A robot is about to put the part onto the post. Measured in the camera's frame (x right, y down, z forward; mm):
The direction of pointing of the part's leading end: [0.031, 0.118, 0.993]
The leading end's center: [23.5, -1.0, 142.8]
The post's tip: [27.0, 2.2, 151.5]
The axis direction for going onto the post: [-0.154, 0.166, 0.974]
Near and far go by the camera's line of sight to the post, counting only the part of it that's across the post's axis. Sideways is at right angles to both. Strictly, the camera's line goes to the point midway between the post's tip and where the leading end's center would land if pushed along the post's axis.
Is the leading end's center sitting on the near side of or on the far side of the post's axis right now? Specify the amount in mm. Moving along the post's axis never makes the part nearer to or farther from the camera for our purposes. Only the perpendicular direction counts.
near side, 4 mm
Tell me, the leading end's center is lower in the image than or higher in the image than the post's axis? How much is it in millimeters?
higher, 4 mm
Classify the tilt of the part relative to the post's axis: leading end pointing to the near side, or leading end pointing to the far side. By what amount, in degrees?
far side, 10.8°
